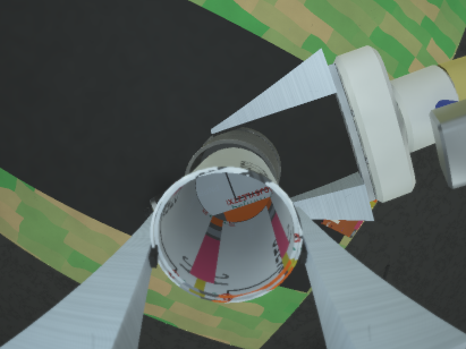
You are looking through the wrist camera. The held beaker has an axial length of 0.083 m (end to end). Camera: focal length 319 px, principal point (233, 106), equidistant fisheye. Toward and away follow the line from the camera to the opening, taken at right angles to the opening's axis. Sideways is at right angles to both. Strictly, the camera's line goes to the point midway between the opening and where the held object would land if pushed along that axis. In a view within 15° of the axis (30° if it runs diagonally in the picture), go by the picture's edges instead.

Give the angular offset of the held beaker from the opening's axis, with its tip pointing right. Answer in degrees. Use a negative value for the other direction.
-4

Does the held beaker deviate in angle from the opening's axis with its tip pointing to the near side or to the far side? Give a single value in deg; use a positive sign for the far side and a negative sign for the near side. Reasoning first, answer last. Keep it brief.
If it were straight, the held beaker would be seen about 22° from end-on
It's seen about 15° from end-on
Its rear end leans 22 - 15 = 7° to the near side, so its tip points to the far side
=> 7

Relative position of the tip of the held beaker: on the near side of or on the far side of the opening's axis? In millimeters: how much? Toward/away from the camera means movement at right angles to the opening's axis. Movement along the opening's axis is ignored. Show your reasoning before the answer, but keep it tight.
Tip at (233, 186), opening at (230, 185)
Gap along the axis ≈ 8.6 mm
Pushed straight in, it lands at (235, 181)
Its miss has a component of 6.1 px to the near side
Scale that way ≈ 1.43 px/mm
Offset = 6.1 / 1.43 = 4.3 mm
=> near side, 4.3 mm

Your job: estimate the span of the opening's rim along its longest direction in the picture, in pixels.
87 px

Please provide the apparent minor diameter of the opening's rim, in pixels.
80 px

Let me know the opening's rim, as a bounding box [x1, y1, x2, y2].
[187, 143, 274, 224]

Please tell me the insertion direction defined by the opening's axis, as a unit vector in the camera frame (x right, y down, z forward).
[0.15, -0.10, 0.98]

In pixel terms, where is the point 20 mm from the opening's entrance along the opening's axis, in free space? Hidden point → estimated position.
(224, 197)

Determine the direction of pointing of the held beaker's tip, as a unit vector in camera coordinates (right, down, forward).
[0.04, 0.00, 1.00]

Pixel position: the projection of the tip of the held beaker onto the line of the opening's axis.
(227, 190)
